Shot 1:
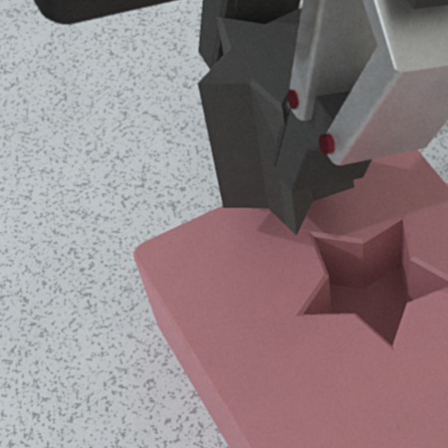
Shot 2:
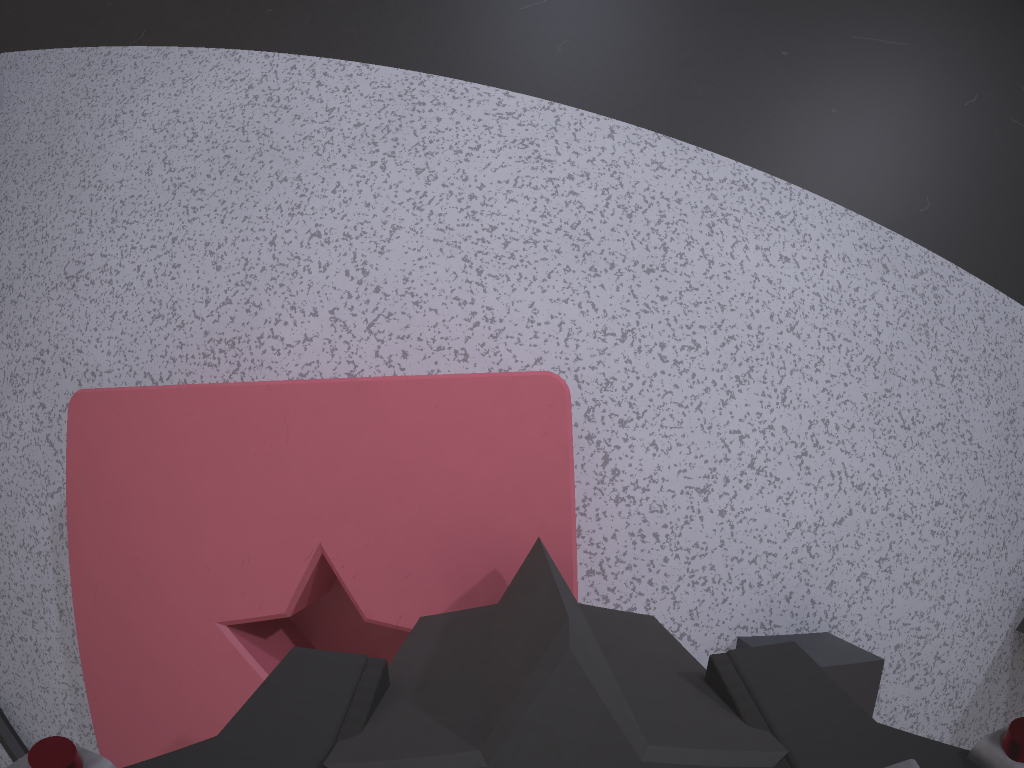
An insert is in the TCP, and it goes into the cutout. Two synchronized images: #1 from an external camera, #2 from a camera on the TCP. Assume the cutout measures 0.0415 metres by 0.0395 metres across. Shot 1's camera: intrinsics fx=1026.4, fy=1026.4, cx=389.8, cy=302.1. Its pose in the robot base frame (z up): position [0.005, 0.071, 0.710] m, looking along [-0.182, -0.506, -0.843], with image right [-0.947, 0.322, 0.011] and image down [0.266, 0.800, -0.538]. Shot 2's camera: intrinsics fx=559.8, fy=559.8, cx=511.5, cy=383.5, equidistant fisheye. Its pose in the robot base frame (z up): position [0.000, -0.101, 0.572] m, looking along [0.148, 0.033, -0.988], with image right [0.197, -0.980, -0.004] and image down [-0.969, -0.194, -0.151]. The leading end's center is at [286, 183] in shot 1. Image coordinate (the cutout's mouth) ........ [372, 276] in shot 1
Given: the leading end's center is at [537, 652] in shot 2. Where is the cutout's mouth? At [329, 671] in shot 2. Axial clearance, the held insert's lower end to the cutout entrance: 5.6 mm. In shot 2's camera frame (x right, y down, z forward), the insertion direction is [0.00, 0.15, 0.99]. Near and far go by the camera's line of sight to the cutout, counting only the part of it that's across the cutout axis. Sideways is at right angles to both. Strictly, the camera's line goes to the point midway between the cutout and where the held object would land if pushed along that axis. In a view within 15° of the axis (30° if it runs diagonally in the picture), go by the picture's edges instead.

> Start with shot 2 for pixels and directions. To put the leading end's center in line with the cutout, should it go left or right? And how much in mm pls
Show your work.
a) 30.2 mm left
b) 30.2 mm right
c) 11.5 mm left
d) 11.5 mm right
Leading end at [537, 652], cutout at [329, 671]
Gap along the axis ≈ 5.6 mm
Pushed straight in, it lands at [535, 642]
Its miss has a component of 177.8 px right
Scale that way ≈ 5.89 px/mm
Offset = 177.8 / 5.89 = 30.2 mm
=> a

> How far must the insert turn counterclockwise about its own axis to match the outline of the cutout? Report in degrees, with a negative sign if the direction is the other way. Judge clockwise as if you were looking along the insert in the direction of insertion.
+2

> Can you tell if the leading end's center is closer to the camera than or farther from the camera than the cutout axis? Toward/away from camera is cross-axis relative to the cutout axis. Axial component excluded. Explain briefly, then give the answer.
Shot 2: leading end at [537, 652], cutout at [329, 671]
Shot 1: leading end at [286, 183], cutout at [372, 276]
Let g be the gap along the axis, d the offset away from shot 2's camera, and s the offset to the right in shot 2
s ≈ 30.2 mm
In shot 2 it looks -23.3 mm out along the axis: 0.47 g + 0.84 d - 0.27 s = -23.3
In shot 1 it looks -24.1 mm across the axis (right is positive): 0.99 d - 0.1 s = -24.1
Solving: g = 5.8 mm, d = -21.3 mm
=> closer
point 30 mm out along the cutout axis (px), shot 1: [372, 208]
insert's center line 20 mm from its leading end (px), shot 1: [280, 135]
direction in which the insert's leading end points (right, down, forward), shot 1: [-0.01, 0.54, 0.84]
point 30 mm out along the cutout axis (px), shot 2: [260, 744]
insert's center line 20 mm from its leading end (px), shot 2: [543, 702]
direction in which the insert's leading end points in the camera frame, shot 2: [0.00, 0.15, 0.99]
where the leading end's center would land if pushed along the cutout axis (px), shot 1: [287, 196]
